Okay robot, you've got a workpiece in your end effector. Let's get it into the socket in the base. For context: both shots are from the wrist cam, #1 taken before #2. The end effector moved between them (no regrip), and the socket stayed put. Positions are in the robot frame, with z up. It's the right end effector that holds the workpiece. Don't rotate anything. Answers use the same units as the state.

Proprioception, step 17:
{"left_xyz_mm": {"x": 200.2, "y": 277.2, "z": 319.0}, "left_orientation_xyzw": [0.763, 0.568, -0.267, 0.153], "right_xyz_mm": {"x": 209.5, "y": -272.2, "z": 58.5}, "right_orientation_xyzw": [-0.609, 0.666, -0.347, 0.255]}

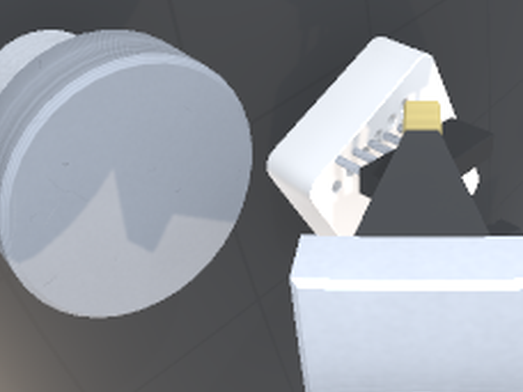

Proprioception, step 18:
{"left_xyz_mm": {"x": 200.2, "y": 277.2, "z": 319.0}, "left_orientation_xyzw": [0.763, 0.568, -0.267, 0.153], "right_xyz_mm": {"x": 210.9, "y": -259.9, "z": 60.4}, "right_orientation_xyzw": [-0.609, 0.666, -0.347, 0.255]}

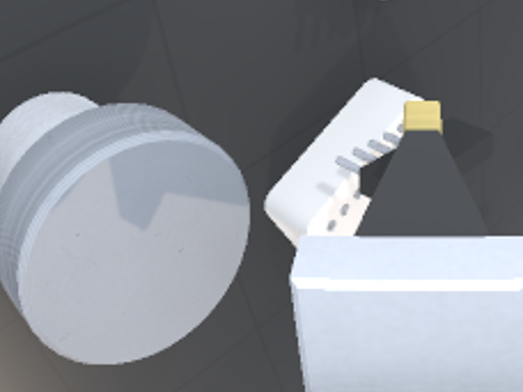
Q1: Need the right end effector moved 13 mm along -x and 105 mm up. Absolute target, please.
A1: {"x": 197.9, "y": -259.9, "z": 165.4}
